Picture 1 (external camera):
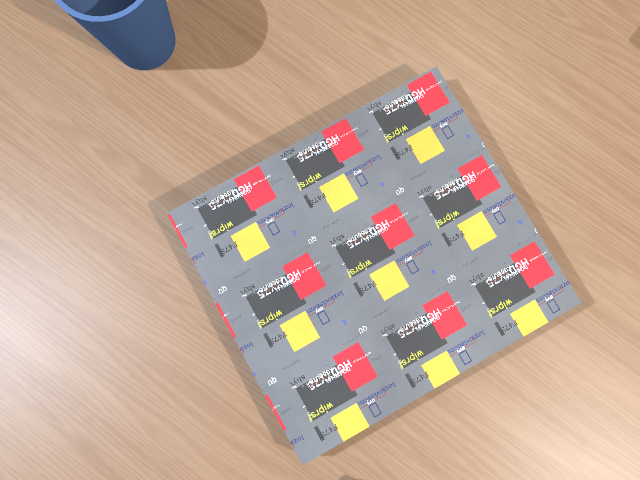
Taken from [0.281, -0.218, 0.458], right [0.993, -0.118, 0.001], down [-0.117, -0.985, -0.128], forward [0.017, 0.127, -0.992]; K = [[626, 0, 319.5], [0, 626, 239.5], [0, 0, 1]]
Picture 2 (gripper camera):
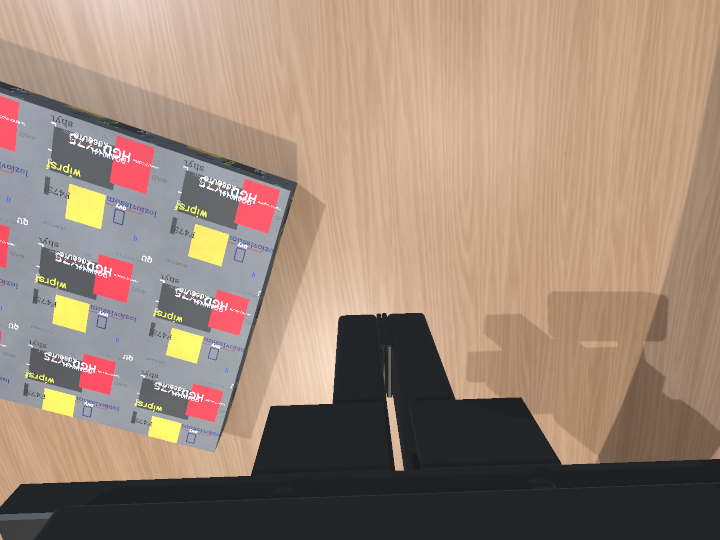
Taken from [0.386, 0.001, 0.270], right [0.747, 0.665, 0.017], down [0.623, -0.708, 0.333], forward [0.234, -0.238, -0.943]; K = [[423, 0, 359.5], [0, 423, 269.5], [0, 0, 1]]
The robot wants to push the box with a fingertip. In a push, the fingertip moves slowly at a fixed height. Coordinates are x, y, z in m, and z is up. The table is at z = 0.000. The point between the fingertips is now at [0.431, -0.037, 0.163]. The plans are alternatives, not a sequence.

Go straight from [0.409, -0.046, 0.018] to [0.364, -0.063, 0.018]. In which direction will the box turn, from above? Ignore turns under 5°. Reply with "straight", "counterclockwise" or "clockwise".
counterclockwise

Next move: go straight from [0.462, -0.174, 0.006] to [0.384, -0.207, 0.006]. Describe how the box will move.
It slides, and turns clockwise by about 15° (seen from above).

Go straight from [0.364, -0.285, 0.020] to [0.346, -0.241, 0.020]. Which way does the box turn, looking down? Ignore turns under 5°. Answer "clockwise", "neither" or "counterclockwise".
neither
